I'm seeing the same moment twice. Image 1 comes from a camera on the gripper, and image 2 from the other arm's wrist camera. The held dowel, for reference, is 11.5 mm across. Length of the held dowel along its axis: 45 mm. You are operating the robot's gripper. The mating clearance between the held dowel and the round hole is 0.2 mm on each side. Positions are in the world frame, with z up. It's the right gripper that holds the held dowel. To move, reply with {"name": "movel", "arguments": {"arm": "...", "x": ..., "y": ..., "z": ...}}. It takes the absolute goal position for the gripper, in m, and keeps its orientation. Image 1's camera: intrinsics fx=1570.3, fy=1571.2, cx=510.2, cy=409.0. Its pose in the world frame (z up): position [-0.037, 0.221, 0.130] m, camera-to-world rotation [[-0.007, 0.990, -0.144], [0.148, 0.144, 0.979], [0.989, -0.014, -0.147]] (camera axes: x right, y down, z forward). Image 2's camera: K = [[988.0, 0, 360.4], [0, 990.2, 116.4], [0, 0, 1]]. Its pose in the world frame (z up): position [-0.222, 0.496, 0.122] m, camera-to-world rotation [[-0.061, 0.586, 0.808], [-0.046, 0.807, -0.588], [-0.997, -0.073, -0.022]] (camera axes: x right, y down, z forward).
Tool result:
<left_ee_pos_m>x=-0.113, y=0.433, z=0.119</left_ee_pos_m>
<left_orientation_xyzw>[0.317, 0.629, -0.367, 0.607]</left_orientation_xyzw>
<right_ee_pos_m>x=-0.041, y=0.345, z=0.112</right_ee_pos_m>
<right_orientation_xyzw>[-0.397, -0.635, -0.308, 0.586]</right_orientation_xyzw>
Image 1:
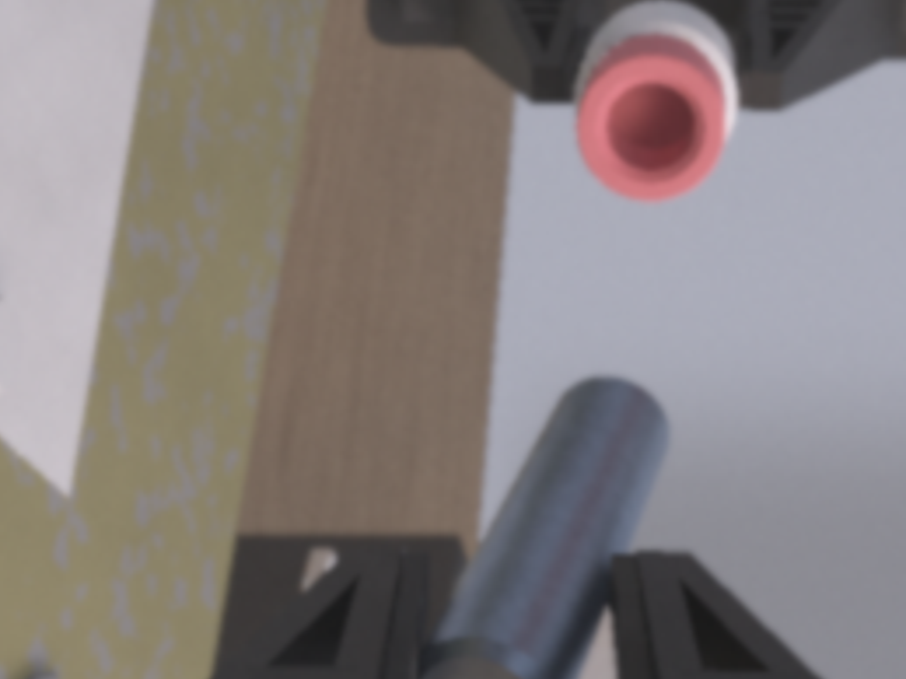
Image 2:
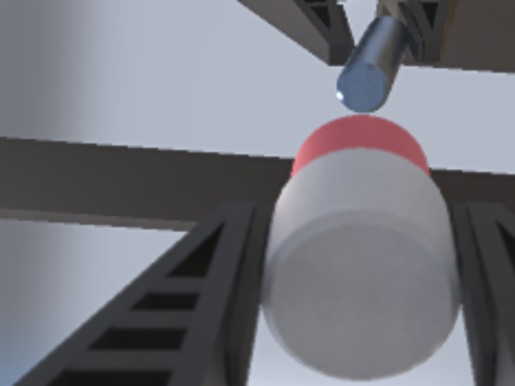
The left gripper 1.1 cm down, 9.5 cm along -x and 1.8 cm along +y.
{"name": "movel", "arguments": {"arm": "left", "x": -0.208, "y": 0.451, "z": 0.108}}
